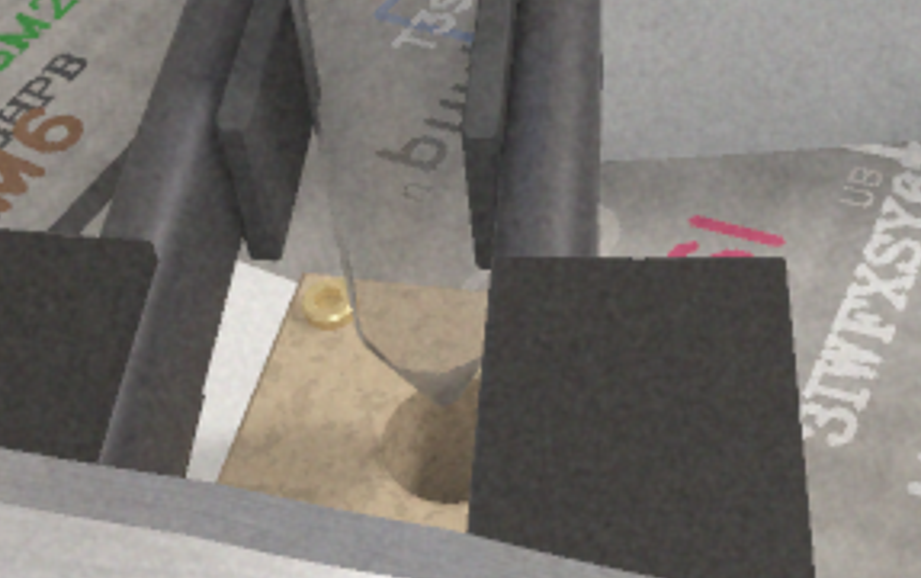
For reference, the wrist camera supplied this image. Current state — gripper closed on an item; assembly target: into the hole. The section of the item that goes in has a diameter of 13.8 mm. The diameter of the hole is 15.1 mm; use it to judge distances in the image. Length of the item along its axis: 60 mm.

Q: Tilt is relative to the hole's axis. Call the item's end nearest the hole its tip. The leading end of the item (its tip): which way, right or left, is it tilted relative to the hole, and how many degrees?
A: Left, 4°

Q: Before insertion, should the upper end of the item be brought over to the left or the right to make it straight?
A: left

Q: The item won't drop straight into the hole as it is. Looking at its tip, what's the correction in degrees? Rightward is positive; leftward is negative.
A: +4°

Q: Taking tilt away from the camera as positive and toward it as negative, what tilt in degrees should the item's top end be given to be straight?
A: +2°

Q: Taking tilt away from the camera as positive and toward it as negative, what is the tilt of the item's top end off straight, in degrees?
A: -2°

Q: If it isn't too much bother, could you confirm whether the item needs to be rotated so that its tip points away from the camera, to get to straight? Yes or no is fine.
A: No
